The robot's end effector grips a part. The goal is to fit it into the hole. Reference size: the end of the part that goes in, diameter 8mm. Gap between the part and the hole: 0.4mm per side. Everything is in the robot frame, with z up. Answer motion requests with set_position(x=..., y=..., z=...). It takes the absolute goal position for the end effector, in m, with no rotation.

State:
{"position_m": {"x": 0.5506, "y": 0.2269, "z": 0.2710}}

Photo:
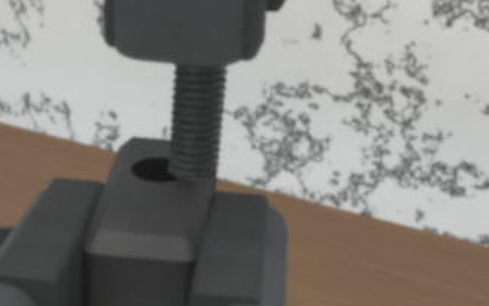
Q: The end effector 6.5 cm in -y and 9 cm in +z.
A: set_position(x=0.5506, y=0.1619, z=0.3610)
